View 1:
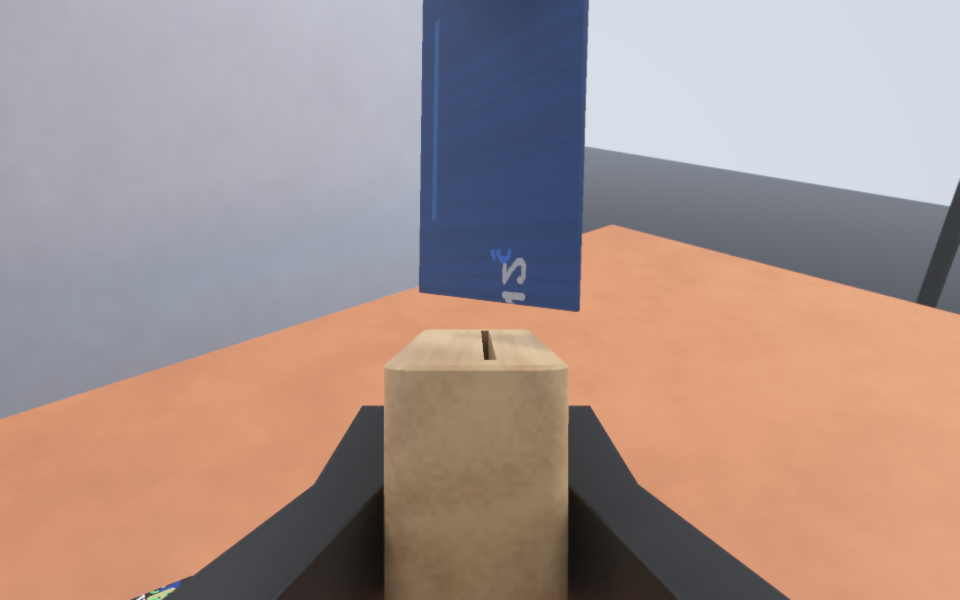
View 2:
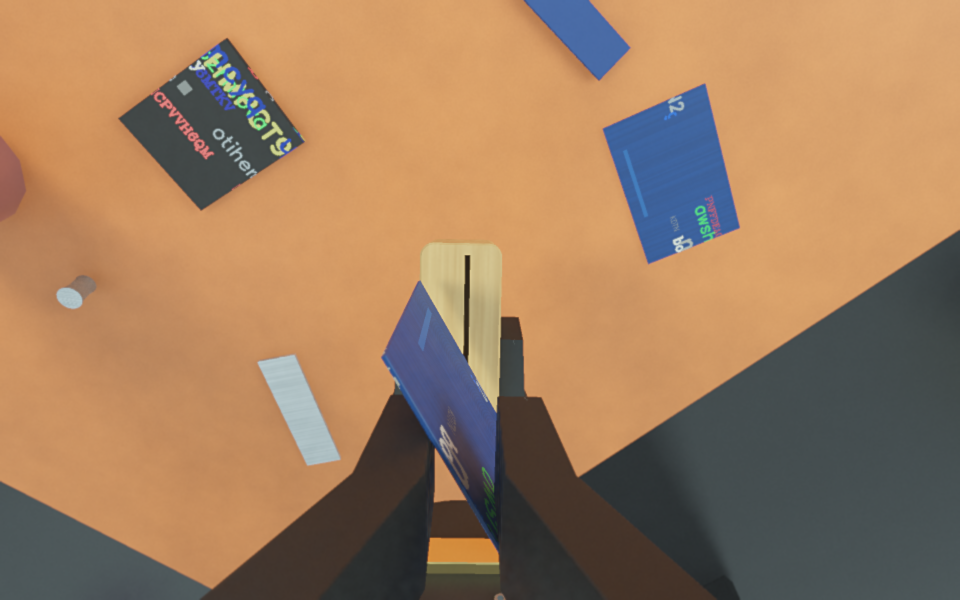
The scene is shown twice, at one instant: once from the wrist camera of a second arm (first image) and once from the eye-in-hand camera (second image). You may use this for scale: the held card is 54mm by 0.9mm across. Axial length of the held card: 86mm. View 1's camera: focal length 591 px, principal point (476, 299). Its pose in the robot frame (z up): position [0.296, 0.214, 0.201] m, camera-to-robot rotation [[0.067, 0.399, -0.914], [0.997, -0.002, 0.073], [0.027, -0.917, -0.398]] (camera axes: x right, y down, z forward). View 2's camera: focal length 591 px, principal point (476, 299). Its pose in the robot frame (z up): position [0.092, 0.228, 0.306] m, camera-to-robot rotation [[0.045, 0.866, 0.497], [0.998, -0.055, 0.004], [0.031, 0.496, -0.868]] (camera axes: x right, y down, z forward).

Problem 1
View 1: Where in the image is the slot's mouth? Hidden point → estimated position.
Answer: (486, 341)

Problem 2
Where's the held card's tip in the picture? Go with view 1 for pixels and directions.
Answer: (482, 300)

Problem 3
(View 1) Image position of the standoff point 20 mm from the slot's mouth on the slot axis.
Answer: (486, 235)

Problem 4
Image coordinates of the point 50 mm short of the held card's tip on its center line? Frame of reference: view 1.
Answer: (487, 20)

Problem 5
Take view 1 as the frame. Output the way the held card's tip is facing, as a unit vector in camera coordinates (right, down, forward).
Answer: [-0.02, 1.00, 0.06]

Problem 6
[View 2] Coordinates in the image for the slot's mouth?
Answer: (466, 341)

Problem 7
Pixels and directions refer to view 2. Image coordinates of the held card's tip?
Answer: (462, 356)

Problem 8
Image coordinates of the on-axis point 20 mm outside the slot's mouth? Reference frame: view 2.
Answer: (465, 355)

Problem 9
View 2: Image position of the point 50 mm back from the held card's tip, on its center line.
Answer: (464, 416)

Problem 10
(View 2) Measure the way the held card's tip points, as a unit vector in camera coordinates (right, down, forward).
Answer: [-0.03, -0.17, 0.99]

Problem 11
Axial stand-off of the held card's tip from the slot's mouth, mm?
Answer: 7.9 mm

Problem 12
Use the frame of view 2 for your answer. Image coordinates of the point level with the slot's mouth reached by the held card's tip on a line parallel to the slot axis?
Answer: (463, 351)

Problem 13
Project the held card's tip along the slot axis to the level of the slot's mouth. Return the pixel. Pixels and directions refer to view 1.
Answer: (482, 343)

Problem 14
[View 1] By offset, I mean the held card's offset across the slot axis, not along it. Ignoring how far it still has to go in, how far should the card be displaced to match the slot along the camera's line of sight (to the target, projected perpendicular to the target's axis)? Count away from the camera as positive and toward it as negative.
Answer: +3.3 mm

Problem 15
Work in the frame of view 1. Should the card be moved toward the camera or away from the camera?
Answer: away from the camera

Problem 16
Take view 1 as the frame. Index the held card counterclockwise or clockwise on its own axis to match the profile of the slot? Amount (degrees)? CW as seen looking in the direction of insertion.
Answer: Clockwise, 29.9°

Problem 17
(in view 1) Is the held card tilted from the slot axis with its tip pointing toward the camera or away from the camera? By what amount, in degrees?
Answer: Away, 2.0°

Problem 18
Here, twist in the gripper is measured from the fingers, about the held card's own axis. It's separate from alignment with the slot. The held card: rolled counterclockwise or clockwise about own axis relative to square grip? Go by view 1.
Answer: Counterclockwise

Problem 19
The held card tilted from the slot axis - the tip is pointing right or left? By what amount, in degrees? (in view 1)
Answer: Left, 1.1°

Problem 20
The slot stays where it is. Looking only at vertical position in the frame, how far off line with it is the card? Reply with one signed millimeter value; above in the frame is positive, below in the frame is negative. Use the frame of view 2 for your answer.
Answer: -3.3 mm

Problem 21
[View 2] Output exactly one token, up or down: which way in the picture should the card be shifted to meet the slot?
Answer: up
